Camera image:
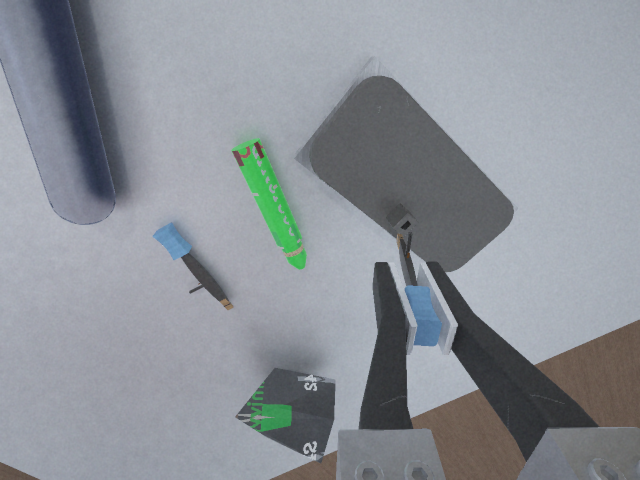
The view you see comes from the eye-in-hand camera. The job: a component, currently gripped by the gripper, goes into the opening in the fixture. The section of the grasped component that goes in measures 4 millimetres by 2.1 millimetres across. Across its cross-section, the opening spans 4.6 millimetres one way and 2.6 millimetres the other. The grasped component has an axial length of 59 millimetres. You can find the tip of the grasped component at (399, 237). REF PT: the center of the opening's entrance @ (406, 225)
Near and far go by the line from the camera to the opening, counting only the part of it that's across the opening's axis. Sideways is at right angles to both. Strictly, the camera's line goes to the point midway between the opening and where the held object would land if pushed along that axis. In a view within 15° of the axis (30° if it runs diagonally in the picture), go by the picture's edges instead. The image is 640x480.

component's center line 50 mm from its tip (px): (419, 311)
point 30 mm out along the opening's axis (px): (431, 260)
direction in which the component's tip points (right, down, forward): [0.09, -0.47, 0.88]
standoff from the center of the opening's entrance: 6 mm
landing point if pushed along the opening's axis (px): (395, 231)
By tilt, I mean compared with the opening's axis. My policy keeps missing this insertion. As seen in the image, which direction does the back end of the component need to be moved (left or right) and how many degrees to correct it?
Right, 8 degrees
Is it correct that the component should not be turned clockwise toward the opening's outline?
No
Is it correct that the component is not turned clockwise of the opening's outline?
Yes
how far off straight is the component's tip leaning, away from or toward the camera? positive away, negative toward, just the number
+7°
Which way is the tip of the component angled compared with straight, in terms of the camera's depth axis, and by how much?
Away from the camera, 7°
